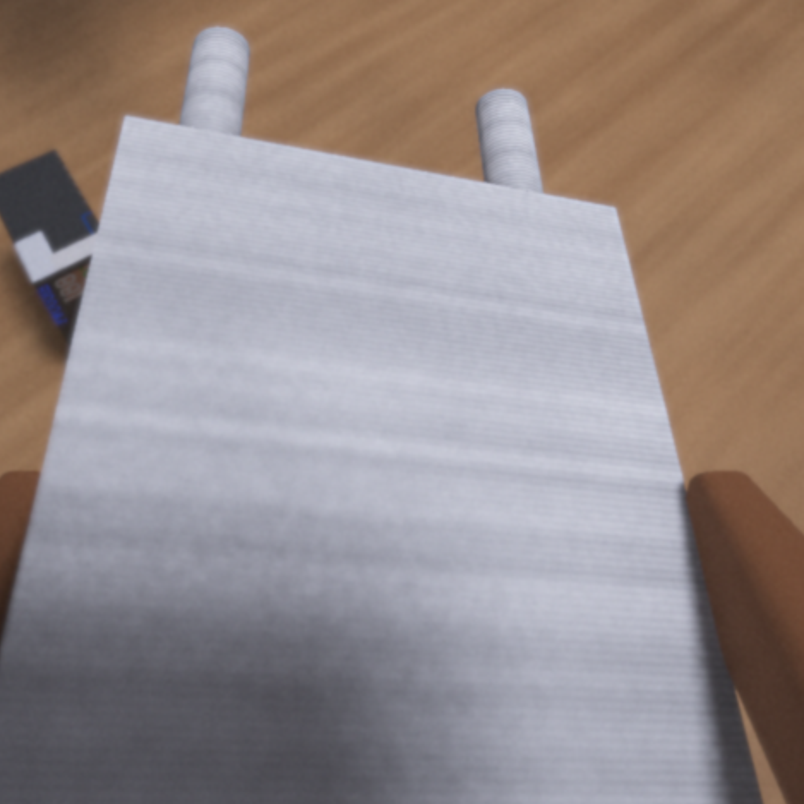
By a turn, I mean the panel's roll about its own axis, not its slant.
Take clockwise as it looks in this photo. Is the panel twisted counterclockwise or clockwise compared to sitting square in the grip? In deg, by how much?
Clockwise, 16.6 deg
